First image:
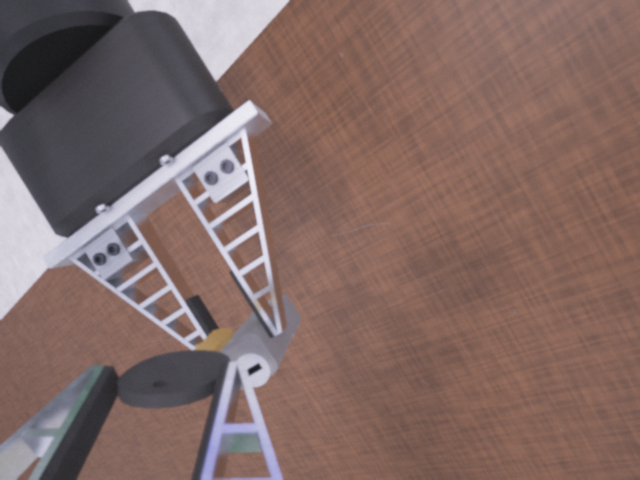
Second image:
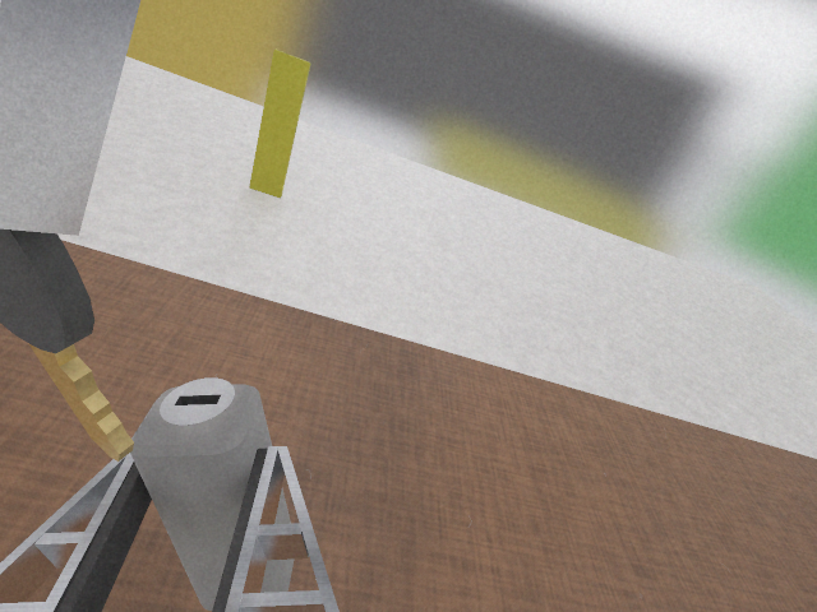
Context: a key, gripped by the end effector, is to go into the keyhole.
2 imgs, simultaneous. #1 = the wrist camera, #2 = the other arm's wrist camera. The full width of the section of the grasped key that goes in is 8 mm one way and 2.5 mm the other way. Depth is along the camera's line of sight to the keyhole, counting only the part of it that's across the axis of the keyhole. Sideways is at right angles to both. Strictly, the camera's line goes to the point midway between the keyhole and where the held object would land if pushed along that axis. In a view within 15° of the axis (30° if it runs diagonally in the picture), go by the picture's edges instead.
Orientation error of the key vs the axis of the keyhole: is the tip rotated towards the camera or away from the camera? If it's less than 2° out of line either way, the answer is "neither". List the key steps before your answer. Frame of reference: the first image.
If it were straight, the key would be seen about 31° from end-on
It's seen about 27° from end-on
Its rear end leans 31 - 27 = 4° towards the camera, so its tip points away from the camera
Answer: Away
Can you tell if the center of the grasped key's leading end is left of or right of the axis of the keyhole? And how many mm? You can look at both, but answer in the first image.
Left, 17.1 mm
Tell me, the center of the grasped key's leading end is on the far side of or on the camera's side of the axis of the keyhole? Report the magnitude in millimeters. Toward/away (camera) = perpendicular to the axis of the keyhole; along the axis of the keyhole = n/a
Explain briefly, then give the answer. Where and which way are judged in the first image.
The first image: tip at x=225, y=331, keyhole at x=252, y=370
The second image: tip at x=121, y=453, keyhole at x=198, y=400
Let g be the gap along the axis, d the offset away from the first image's camera, and s the offset to the right in the first image
s ≈ -17.1 mm
In the first image it looks -6.4 mm out along the axis: 0.54 g + 0.83 d + 0.08 s = -6.4
In the second image it looks -4.0 mm out along the axis: 0.8 g - 0.1 d + 0.59 s = -4.0
Solving: g = 6.3 mm, d = -10.2 mm
Answer: Camera's side, 10.2 mm
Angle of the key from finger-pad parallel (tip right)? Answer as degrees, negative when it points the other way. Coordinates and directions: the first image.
5
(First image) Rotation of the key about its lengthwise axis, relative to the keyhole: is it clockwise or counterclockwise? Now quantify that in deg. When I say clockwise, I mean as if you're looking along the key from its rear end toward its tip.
Clockwise, 31°
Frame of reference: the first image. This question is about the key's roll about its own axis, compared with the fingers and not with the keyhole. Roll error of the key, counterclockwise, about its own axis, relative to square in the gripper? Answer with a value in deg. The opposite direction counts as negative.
0
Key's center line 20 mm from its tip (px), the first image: x=202, y=352
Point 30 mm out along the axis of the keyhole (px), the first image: x=222, y=418
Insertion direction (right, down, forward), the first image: [0.12, -0.18, 0.98]
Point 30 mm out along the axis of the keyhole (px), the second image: x=152, y=262
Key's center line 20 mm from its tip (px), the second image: x=58, y=353
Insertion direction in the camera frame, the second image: [0.02, 0.85, 0.52]
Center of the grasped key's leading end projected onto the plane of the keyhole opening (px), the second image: x=134, y=480
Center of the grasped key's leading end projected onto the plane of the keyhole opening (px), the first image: x=231, y=324
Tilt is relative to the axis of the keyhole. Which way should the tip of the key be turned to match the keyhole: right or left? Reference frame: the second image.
Left
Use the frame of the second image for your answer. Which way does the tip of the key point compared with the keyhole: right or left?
Right
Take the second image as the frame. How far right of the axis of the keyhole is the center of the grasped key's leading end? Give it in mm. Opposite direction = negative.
-14.0
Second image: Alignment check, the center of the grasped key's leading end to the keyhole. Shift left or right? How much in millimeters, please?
Right, 14.0 mm
